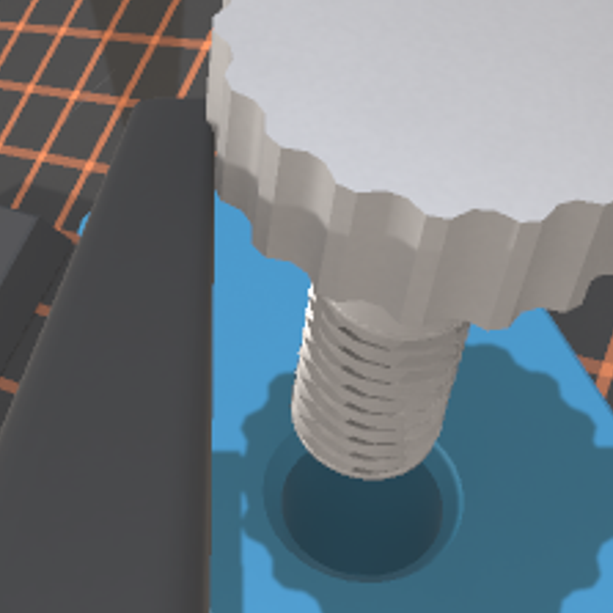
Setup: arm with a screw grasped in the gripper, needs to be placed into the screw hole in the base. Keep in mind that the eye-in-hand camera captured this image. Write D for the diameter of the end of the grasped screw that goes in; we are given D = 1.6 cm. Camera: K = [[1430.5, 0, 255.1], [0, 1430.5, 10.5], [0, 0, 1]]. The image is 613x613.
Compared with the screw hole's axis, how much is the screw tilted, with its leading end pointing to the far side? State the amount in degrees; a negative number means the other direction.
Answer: +5

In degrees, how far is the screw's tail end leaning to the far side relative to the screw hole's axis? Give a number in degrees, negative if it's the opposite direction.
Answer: -5

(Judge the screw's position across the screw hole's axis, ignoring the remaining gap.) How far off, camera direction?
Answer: 2.3 mm too far from the camera.

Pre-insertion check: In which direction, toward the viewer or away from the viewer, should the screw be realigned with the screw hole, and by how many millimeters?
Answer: Toward the viewer, 2.3 mm

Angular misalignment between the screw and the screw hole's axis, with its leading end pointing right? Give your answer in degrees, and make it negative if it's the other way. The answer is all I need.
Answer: -5

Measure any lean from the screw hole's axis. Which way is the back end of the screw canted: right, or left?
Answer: It's canted right.
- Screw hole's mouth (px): [362, 491]
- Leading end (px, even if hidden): [364, 415]
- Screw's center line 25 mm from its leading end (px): [400, 262]
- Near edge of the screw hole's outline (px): [357, 564]
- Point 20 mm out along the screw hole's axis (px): [372, 367]
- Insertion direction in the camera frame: [0.00, 0.81, 0.59]
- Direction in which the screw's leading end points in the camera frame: [-0.08, 0.75, 0.66]
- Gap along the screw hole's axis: 9.7 mm
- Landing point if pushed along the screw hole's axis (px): [359, 472]
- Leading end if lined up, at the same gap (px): [367, 433]
